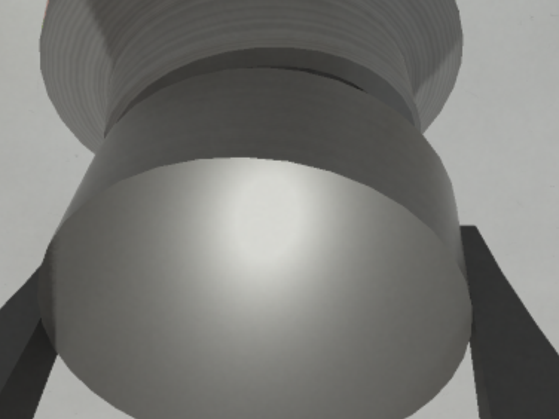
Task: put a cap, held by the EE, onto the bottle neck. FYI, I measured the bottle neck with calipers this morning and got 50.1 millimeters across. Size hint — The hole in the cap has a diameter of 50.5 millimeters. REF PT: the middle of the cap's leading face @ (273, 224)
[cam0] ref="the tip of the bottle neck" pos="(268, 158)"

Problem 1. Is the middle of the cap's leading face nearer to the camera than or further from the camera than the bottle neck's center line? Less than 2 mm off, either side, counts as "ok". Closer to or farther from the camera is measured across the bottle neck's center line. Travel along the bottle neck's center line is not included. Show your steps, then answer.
Leading end at (273, 224), bottle neck at (268, 158)
Gap along the axis ≈ 12.6 mm
Pushed straight on, it lands at (268, 159)
Its miss has a component of 0.1 px further from the camera
Scale that way ≈ 3.94 px/mm
Offset = 0.1 / 3.94 = 0.0 mm
Final answer: ok

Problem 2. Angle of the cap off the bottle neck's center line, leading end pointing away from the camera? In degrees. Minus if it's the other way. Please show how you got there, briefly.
If it were straight, the cap would be seen about 56° from end-on
It's seen about 43° from end-on
Its tail end leans 56 - 43 = 13° nearer to the camera, so its leading end points further from the camera
Final answer: +13

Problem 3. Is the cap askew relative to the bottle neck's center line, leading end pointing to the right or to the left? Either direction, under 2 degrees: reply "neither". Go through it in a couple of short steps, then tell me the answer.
Leading end at (273, 224)
10 mm back along its center line: (265, 274)
If it were straight, that would be at (278, 284)
The difference has a component of 11.8 px to the left
At about 7.31 px/mm, that's 11.8 / 7.31 = 1.6 mm
Its tail end leans asin(1.6 / 10) = 9° that way, so its leading end points to the right
Final answer: Right
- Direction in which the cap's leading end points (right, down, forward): [0.01, -0.56, 0.83]
